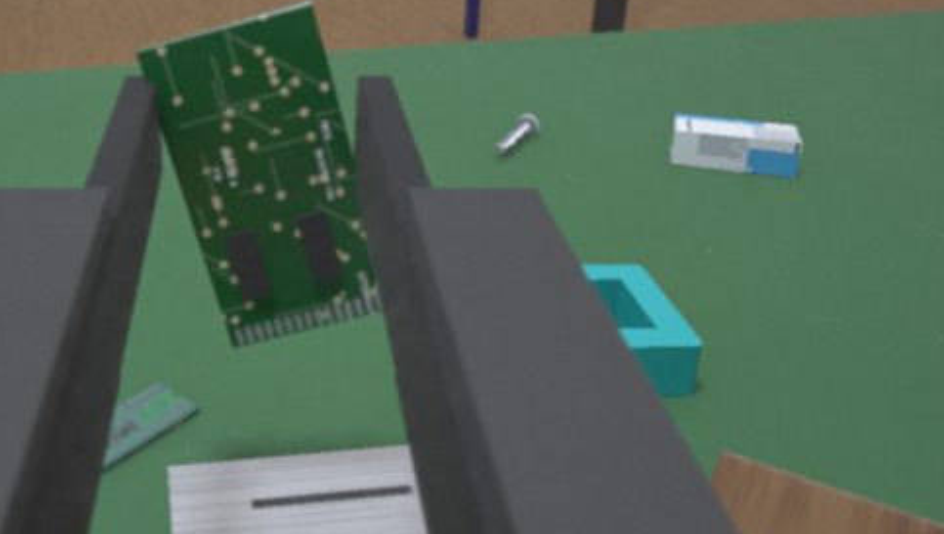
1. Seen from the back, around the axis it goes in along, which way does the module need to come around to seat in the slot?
Counterclockwise
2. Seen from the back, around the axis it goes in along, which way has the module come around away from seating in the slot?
Clockwise
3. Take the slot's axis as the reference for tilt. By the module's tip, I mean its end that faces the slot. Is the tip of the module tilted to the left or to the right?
The tip is tilted to the right.
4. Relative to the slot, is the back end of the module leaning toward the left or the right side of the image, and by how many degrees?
Toward the left side, 16 degrees
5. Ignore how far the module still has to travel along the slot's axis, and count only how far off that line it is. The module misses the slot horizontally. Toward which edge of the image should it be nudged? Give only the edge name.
right
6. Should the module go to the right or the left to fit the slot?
It should go to the right.
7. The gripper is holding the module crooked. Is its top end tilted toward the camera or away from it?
away
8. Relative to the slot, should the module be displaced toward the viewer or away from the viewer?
Toward the viewer
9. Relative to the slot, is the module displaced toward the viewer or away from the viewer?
Away from the viewer
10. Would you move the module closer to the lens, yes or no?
Yes
